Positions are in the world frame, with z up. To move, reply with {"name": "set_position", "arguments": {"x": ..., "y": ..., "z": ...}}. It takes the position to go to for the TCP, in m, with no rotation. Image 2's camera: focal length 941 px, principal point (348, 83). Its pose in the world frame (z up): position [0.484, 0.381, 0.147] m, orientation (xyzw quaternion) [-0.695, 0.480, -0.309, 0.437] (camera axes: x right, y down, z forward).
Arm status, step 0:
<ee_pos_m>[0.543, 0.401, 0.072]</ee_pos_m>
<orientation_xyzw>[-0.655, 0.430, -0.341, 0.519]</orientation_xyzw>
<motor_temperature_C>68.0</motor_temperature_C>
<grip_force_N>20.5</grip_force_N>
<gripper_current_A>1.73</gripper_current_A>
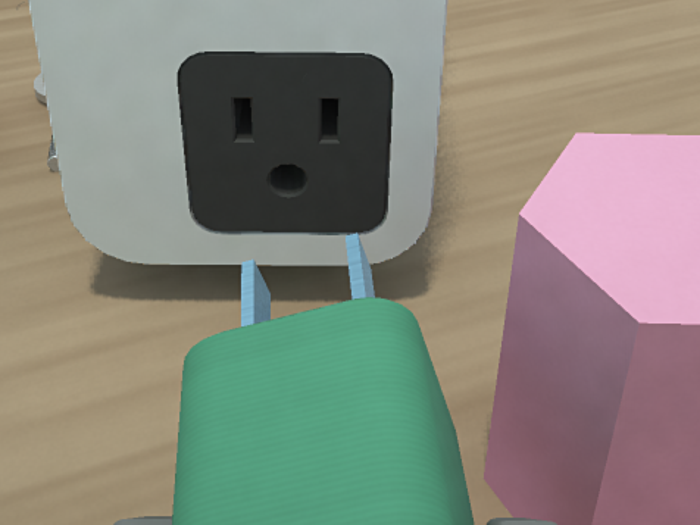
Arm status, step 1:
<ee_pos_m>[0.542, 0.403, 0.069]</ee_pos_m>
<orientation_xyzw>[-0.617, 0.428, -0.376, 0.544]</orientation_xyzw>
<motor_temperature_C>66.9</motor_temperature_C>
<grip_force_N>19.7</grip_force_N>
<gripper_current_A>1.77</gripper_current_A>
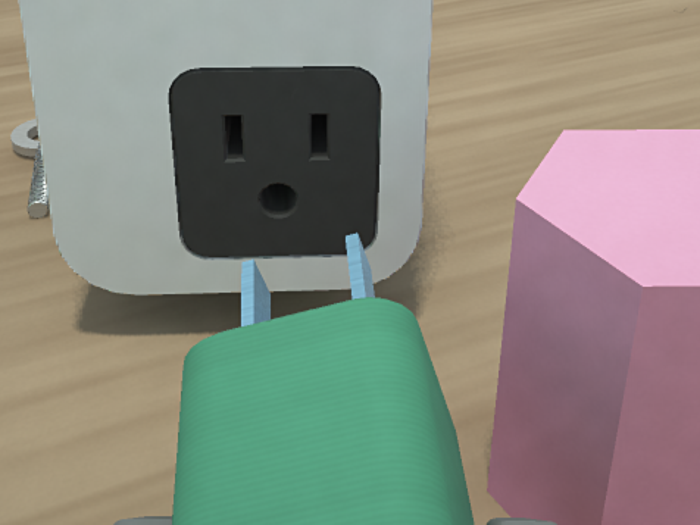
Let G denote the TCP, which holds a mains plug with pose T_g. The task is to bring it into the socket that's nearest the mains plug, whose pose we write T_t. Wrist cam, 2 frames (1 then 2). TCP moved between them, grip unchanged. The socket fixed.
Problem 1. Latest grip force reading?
19.7 N
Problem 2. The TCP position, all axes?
[0.542, 0.403, 0.069]
